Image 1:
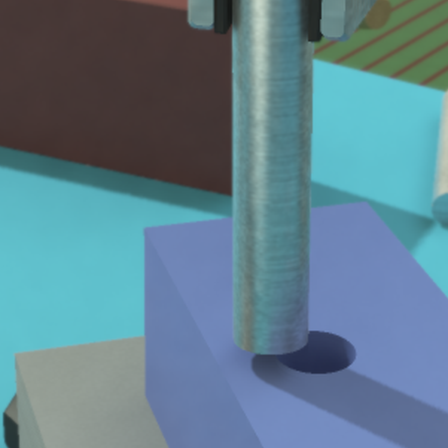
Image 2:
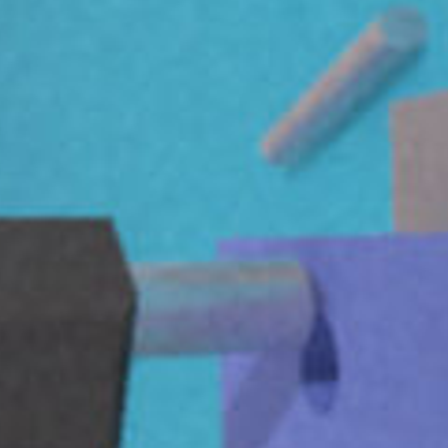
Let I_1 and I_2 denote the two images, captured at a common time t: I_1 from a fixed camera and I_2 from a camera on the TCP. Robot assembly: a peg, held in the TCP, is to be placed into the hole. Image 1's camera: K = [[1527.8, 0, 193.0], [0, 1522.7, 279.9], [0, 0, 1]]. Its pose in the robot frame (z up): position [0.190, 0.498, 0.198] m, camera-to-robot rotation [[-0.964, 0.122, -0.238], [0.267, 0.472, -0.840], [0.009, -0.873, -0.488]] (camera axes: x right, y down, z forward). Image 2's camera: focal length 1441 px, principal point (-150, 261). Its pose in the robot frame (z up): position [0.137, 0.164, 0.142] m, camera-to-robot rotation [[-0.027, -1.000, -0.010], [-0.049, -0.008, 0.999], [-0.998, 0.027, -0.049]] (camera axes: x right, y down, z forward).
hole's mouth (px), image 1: (315, 351)
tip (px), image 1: (270, 338)
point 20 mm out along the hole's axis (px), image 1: (322, 228)
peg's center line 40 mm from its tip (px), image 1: (272, 63)
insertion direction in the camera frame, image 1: [-0.01, 0.87, 0.49]
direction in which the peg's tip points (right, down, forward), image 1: [0.01, 0.92, 0.39]
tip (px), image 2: (290, 304)
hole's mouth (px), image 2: (318, 364)
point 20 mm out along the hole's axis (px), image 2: (143, 369)
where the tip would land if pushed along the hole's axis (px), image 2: (318, 304)
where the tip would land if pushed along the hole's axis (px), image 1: (269, 357)
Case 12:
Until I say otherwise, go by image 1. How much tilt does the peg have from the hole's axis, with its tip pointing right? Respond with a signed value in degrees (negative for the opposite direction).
1.8
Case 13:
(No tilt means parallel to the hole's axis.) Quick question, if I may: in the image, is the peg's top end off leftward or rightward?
It is off 1.8° leftward.
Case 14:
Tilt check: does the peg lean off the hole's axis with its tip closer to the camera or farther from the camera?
closer
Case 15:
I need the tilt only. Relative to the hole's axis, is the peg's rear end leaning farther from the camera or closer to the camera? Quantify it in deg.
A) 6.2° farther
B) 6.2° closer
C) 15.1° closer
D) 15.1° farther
A
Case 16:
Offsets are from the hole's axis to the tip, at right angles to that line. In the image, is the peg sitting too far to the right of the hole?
No
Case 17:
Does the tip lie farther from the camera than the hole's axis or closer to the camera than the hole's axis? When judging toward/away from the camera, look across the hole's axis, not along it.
closer
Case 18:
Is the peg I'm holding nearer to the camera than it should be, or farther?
It's nearer than it should be.
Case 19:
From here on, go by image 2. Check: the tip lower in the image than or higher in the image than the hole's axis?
higher
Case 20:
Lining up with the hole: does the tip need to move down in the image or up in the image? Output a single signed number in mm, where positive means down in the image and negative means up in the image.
6.8
